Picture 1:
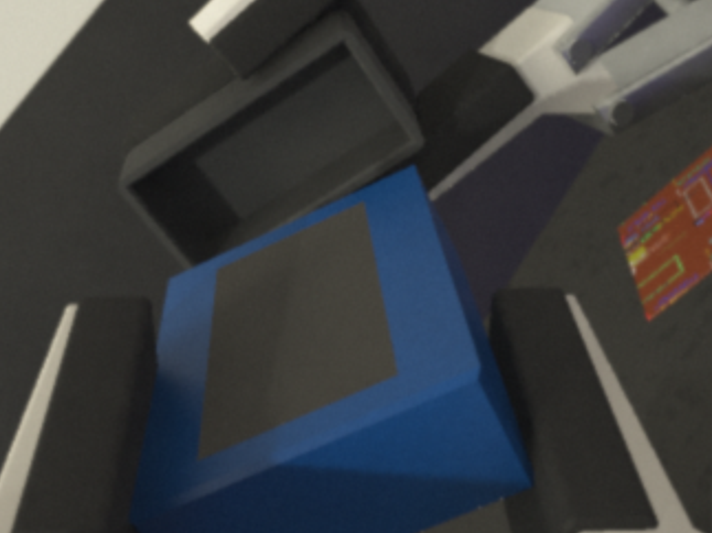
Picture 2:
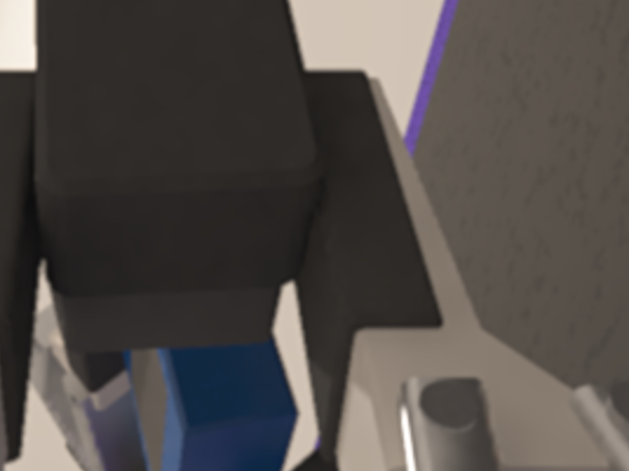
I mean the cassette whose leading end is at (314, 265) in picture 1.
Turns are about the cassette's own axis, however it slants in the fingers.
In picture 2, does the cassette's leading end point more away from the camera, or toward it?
toward
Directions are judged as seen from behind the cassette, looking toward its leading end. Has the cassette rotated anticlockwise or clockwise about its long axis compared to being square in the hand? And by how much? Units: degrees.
anticlockwise, 26 degrees
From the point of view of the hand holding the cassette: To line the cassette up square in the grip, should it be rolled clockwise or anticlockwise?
clockwise
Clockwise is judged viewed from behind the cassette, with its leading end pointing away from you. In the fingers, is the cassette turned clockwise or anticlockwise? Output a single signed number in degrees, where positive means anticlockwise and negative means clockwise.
26
